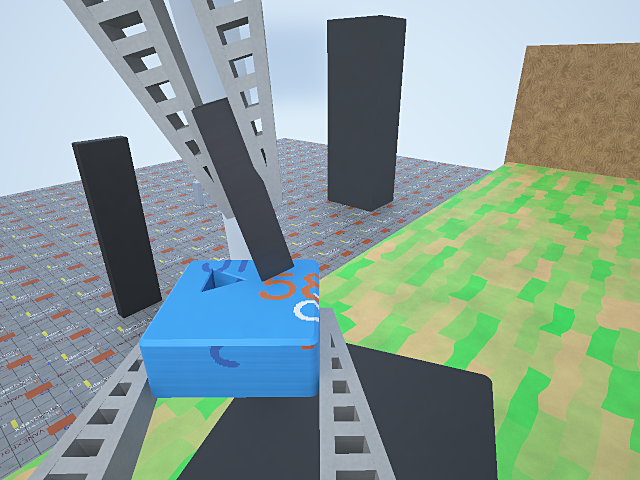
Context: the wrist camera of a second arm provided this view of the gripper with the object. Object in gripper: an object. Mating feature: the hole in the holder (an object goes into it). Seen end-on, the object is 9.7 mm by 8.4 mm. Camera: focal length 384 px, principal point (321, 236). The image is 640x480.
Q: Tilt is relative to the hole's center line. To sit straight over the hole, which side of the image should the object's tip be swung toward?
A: Left
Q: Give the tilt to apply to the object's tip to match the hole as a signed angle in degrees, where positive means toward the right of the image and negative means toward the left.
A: -15°
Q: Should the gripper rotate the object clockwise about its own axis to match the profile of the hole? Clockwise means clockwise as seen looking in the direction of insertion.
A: no
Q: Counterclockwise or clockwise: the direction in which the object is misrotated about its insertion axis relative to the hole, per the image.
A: clockwise
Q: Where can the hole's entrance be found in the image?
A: (219, 279)
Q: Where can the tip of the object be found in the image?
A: (275, 271)
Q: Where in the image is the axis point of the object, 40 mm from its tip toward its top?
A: (219, 126)
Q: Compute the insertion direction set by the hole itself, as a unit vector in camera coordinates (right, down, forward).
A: [0.01, 0.91, 0.42]
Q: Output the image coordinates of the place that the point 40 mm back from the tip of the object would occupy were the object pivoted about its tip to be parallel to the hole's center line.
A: (265, 119)
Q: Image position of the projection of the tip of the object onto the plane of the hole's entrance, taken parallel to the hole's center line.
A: (276, 277)
